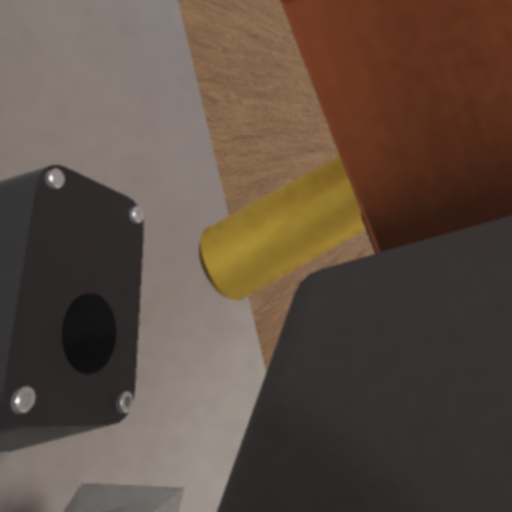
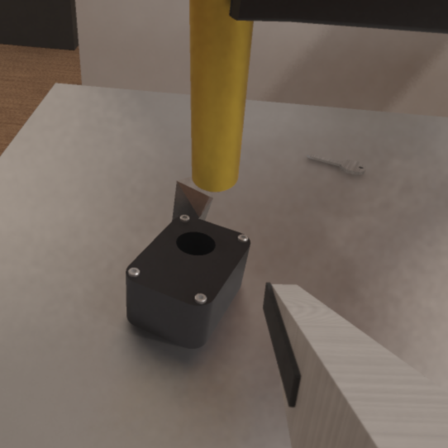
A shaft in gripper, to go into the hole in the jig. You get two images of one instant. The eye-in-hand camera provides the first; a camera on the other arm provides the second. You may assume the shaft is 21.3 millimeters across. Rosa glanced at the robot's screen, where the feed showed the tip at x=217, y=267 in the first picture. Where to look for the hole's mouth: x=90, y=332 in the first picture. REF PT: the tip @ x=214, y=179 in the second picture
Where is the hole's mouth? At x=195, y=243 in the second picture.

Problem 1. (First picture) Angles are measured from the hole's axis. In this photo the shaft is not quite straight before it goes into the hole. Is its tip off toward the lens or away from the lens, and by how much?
Toward the lens, 4.1°

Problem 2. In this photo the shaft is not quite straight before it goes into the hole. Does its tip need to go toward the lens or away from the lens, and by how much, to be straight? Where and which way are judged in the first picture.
Away from the lens, 4.1°

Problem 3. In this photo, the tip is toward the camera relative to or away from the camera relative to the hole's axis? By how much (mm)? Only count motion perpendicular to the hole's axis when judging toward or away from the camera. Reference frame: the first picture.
toward, 5.6 mm
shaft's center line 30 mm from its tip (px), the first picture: x=316, y=212

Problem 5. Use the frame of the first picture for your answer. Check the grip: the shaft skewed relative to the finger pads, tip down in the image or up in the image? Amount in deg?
down, 9.7°

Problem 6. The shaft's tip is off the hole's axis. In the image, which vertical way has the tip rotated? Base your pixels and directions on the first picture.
Down
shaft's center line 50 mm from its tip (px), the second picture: x=219, y=72
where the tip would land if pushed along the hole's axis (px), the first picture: x=72, y=308
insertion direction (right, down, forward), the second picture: [-0.07, 0.72, 0.69]
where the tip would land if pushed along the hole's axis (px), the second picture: x=204, y=253
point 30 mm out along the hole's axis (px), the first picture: x=189, y=305
